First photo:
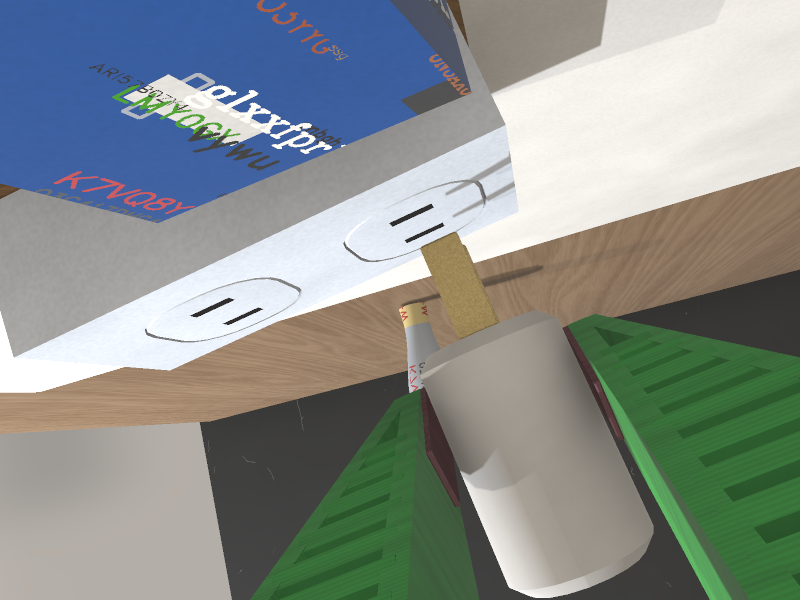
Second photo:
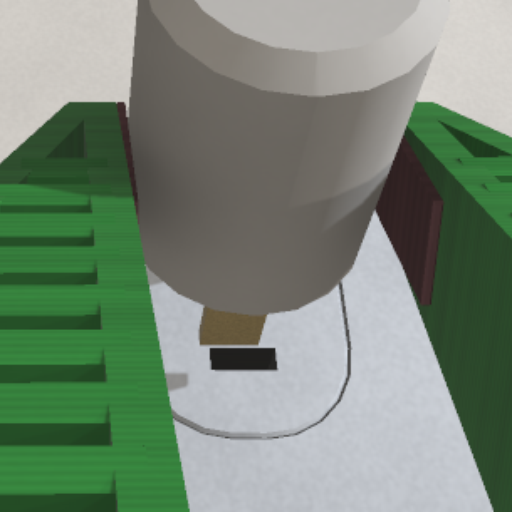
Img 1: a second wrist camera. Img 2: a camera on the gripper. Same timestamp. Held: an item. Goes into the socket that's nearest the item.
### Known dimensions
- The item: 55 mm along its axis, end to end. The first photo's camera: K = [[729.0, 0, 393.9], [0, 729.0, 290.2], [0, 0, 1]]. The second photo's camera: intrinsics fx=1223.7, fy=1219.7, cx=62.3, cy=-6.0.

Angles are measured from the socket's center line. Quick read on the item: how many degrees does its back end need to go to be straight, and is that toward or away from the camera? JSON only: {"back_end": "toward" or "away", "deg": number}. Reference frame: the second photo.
{"back_end": "toward", "deg": 3}
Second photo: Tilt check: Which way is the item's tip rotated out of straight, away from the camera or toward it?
The tip is rotated 3° toward the camera.
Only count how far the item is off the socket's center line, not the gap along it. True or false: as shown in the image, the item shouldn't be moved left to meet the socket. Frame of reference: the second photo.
True
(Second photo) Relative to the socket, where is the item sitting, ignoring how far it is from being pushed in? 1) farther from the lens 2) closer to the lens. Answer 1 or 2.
2
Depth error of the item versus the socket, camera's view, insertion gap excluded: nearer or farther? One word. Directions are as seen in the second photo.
nearer
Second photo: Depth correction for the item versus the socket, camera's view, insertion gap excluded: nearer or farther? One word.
farther
